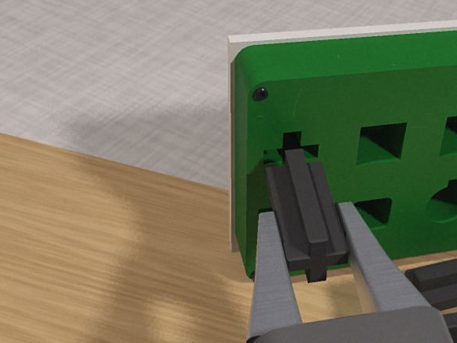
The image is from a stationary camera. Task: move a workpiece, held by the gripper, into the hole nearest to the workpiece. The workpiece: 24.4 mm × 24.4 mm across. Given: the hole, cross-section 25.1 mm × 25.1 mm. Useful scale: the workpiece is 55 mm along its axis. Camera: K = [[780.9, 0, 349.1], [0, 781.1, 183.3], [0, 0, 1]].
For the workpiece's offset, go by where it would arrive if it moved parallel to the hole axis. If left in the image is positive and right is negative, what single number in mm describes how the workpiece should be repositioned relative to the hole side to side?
-1.5 mm
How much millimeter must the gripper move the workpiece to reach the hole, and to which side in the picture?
1.5 mm to the right
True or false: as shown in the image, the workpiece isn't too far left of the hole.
False
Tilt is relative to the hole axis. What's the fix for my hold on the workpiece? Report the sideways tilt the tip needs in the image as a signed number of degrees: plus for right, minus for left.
-4°
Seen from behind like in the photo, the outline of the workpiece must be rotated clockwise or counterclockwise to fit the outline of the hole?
clockwise
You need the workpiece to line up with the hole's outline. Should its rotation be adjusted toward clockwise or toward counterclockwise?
It should be adjusted toward clockwise.
